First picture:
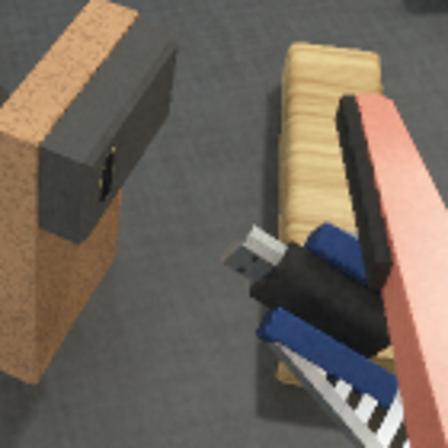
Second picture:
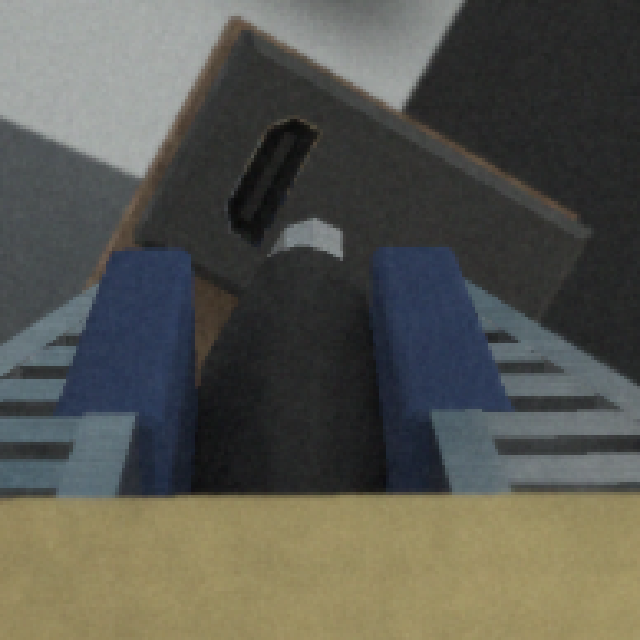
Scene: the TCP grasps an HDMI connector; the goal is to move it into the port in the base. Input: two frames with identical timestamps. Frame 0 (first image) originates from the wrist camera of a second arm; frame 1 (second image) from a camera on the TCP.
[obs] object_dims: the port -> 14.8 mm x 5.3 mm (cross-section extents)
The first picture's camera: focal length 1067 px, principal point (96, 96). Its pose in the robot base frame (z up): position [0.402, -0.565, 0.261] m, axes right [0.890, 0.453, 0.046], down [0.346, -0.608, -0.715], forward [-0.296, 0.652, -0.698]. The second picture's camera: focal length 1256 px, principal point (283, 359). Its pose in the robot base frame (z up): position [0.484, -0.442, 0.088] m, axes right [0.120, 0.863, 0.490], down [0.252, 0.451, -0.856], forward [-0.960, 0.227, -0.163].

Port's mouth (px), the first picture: (106, 178)
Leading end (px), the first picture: (234, 246)
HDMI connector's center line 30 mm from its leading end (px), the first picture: (350, 317)
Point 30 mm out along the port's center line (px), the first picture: (231, 229)
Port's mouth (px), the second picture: (268, 178)
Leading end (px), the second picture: (281, 278)
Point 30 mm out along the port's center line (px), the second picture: (303, 215)
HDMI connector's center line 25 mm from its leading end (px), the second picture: (283, 451)
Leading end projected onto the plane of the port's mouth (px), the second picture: (249, 227)
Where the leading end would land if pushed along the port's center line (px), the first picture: (107, 192)
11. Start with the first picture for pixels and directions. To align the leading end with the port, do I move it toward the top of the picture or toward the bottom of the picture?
Up
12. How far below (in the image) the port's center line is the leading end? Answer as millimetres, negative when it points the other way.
3.1
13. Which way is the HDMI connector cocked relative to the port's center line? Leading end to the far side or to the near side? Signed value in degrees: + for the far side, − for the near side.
-19
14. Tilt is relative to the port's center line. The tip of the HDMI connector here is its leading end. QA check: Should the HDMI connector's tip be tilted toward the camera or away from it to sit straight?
The tip should be tilted 19° away from the camera.
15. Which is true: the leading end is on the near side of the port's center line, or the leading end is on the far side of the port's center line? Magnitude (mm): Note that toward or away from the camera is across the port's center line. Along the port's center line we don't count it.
Far side, 5.2 mm
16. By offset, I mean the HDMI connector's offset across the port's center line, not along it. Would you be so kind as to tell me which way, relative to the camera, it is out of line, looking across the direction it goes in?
Away from the camera
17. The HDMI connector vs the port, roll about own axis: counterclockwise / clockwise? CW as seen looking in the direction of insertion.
Counterclockwise
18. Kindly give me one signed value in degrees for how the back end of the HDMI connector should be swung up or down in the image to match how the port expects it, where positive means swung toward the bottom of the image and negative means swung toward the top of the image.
-9°
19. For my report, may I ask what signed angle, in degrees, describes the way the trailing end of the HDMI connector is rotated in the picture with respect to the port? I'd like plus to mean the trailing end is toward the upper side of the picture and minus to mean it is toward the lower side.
-9°
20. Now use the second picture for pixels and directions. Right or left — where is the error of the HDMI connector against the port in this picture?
Left
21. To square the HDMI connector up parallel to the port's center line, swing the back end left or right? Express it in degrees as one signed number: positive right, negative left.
6
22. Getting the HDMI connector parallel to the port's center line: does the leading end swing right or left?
Left
